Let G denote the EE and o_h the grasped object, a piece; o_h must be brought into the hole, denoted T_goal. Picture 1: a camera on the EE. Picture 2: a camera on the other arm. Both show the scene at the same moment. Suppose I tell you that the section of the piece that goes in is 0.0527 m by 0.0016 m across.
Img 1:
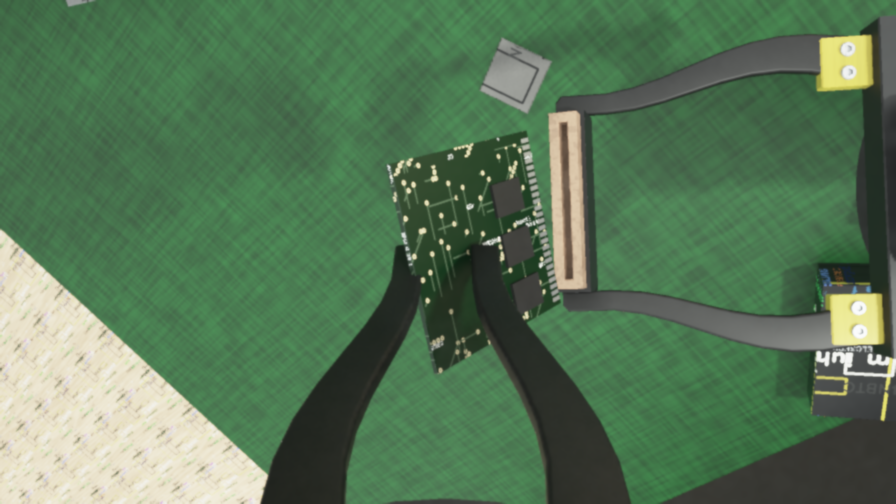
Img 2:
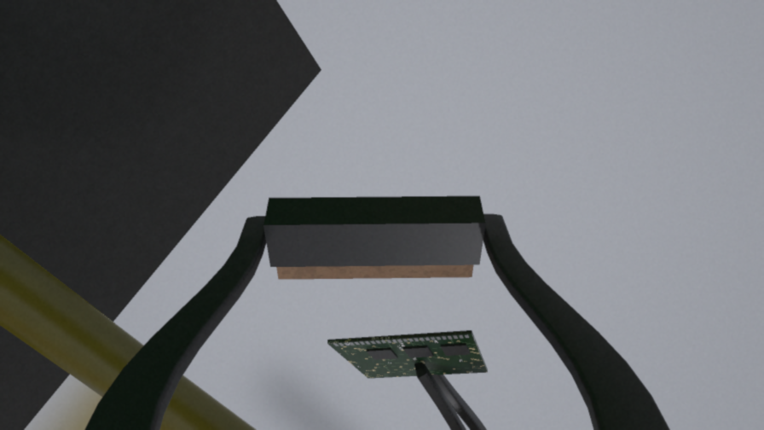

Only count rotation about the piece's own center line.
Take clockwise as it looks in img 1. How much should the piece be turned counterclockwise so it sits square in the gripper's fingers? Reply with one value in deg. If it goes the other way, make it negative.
-16.5
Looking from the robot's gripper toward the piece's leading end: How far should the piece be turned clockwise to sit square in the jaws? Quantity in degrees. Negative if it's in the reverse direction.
16.5
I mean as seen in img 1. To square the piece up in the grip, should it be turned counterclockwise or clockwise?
Clockwise
